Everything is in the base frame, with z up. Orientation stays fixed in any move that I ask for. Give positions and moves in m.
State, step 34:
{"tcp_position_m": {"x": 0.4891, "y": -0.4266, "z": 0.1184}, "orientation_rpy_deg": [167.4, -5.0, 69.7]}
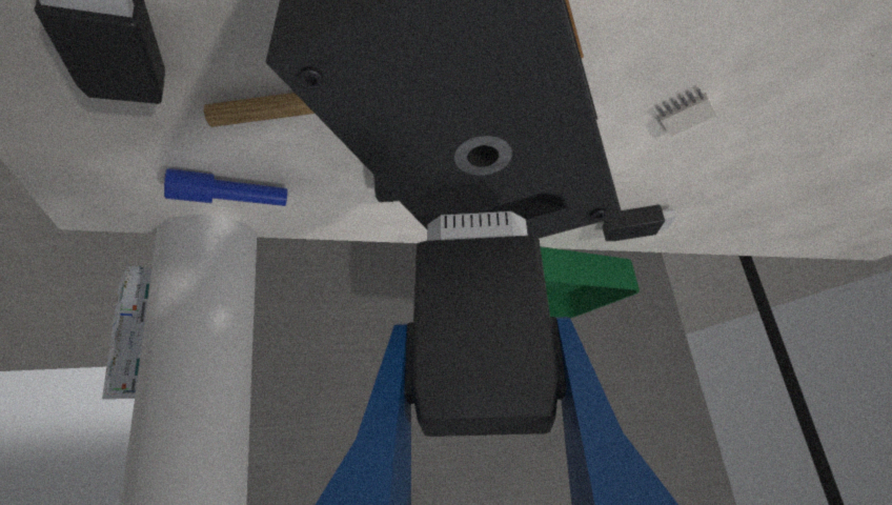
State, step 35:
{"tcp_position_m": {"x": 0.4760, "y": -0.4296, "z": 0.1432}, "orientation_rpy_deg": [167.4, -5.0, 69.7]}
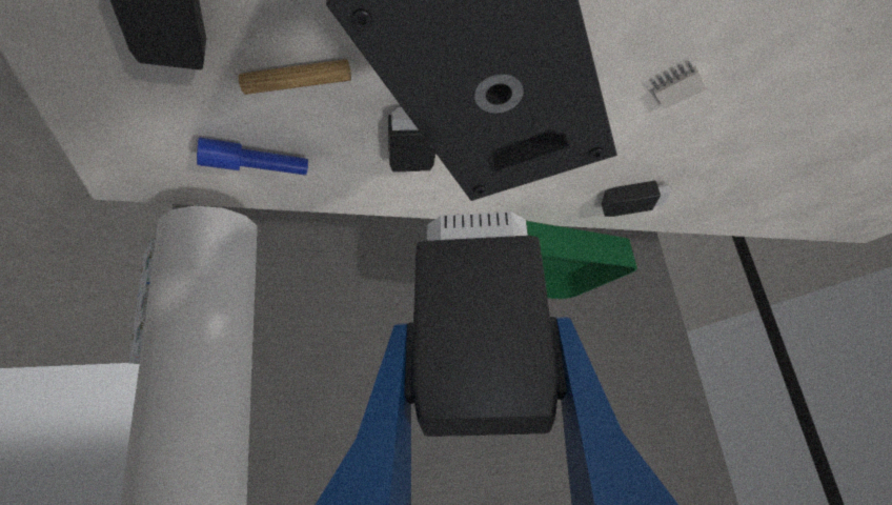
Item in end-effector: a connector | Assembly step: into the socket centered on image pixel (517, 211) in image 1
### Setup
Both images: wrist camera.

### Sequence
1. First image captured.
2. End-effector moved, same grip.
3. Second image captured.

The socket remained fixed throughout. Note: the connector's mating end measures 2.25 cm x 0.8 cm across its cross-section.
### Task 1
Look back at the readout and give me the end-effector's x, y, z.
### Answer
{"x": 0.4760, "y": -0.4296, "z": 0.1432}
